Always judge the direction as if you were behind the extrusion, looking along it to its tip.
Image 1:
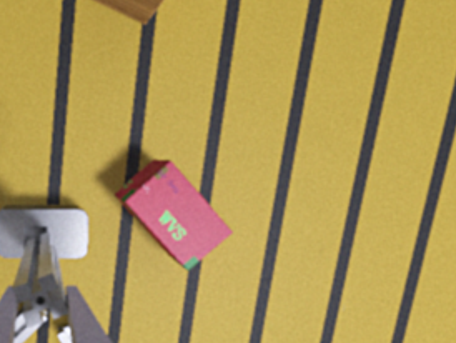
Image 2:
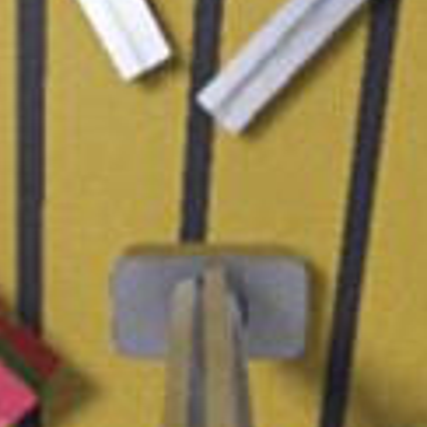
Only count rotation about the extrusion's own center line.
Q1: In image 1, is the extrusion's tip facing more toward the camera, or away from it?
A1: away
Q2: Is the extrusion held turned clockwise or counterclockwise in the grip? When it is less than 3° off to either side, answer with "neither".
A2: counterclockwise
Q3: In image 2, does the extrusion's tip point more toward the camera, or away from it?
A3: away
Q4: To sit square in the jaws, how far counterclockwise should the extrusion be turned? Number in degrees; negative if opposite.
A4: -21
